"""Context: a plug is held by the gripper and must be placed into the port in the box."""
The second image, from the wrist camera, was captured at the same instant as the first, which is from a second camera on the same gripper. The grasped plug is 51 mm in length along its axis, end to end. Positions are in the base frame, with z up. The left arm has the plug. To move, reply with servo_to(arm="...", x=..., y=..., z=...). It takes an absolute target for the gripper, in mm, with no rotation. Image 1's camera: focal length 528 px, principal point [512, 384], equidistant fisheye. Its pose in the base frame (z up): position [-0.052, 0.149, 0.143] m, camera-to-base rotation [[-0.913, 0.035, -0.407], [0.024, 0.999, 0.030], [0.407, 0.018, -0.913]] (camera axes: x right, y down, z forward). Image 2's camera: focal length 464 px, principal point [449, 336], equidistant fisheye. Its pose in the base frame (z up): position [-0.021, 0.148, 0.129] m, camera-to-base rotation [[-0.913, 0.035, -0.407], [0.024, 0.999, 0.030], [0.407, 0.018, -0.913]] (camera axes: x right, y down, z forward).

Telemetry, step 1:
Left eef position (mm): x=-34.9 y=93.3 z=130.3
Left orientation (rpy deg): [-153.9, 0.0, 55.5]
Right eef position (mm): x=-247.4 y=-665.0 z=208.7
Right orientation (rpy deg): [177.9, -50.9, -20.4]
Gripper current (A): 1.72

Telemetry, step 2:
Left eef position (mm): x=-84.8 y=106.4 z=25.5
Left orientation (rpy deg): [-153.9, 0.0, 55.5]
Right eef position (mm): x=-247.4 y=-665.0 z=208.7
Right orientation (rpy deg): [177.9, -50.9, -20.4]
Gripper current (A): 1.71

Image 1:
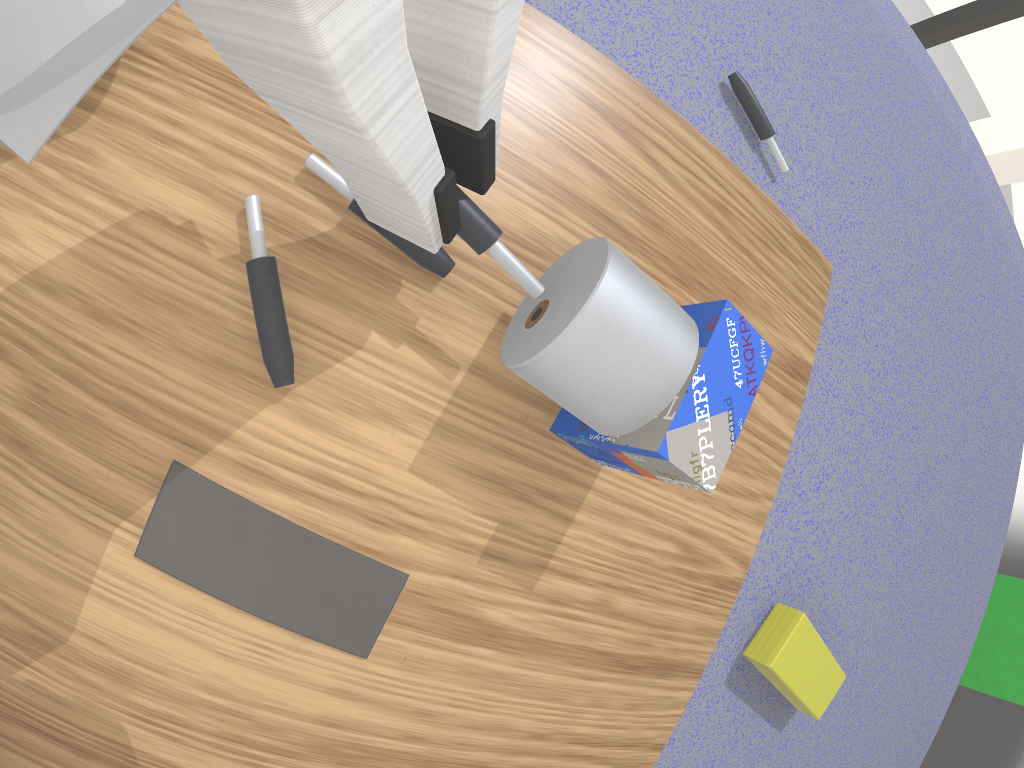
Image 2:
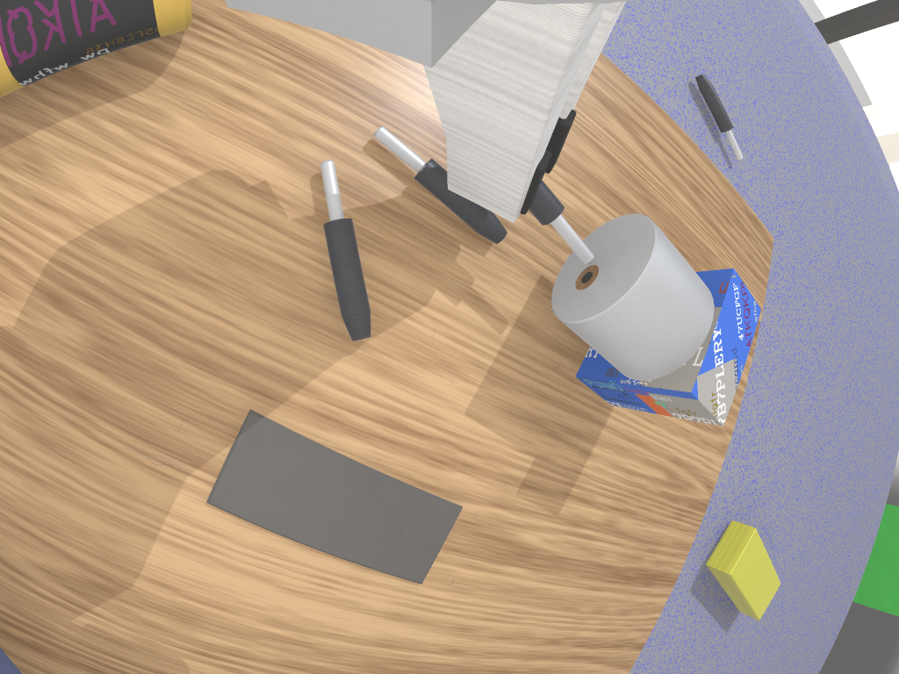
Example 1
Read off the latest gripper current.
1.71 A
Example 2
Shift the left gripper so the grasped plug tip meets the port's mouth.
servo_to(arm="left", x=-83.8, y=111.3, z=25.2)
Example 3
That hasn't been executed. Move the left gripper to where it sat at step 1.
servo_to(arm="left", x=-34.9, y=93.3, z=130.3)
